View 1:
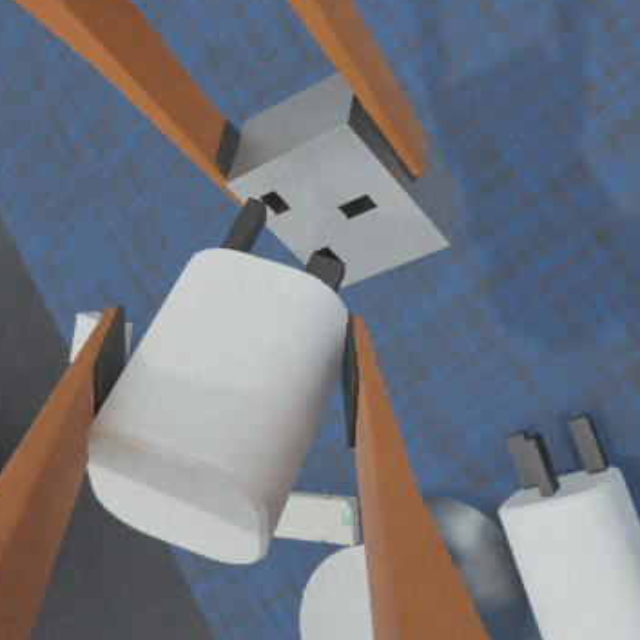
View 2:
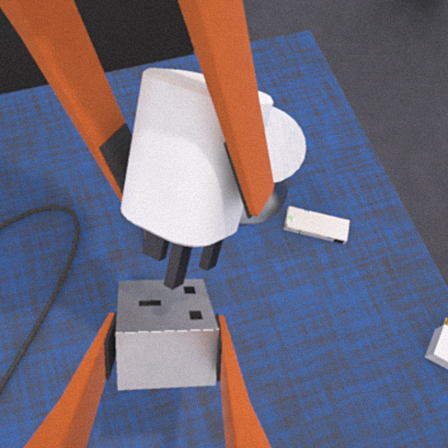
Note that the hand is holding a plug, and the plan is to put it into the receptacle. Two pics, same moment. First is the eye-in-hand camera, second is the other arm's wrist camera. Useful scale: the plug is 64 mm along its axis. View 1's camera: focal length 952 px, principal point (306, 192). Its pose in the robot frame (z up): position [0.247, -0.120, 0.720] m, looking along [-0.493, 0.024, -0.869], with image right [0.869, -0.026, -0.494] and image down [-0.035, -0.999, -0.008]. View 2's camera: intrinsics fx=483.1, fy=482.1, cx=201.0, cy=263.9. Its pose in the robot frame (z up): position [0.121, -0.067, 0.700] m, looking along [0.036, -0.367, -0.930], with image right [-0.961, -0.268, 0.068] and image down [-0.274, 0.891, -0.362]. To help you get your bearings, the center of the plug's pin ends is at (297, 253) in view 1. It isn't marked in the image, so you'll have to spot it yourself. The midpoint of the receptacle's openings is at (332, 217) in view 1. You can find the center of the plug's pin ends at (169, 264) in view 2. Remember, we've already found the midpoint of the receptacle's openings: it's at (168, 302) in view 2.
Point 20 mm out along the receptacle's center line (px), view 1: (321, 277)
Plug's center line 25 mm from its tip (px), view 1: (255, 337)
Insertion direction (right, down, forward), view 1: [0.15, -0.68, 0.72]
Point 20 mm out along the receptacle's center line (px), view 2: (169, 256)
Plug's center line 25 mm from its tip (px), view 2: (184, 201)
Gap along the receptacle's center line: 20.5 mm
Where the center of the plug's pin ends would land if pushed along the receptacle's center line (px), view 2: (169, 314)
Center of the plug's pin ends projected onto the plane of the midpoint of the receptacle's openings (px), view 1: (311, 191)

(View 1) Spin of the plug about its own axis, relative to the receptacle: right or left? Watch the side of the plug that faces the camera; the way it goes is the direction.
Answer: Right

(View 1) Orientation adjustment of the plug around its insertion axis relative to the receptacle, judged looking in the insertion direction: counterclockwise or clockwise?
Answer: counterclockwise

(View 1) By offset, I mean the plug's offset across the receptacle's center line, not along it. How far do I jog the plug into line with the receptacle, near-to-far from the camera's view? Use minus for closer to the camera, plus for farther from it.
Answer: +7.2 mm

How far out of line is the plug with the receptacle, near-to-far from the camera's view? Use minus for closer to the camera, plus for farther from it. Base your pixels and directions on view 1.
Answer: -7.2 mm

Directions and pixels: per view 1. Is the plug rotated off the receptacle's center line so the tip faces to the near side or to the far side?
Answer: Near side

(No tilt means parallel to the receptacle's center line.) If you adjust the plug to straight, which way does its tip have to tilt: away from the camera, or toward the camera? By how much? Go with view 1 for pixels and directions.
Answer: Away from the camera, 3 degrees

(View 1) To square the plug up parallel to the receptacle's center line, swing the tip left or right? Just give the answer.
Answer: Left

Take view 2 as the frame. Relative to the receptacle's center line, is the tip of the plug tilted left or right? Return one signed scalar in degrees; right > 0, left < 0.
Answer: -11

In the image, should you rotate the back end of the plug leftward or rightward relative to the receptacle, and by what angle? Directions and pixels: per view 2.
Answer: Leftward, 11°
